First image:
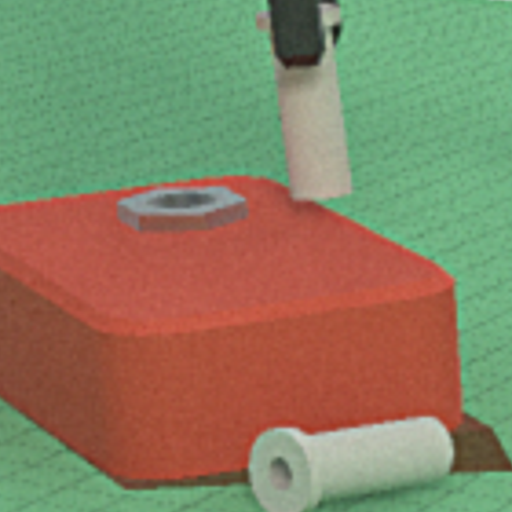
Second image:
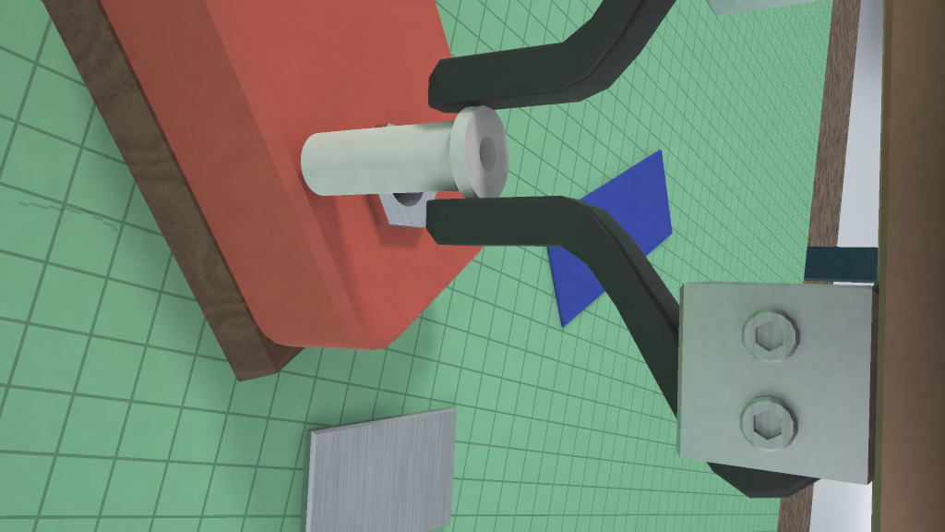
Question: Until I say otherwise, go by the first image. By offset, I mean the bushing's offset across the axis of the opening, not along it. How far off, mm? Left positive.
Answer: -19.9 mm

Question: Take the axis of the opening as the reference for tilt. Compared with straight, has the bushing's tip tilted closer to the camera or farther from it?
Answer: Closer to the camera.

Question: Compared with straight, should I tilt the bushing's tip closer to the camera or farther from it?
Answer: Farther from the camera.

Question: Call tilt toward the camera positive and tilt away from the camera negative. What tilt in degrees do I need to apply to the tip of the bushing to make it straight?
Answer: -3°

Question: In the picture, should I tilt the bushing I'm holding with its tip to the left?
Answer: Yes
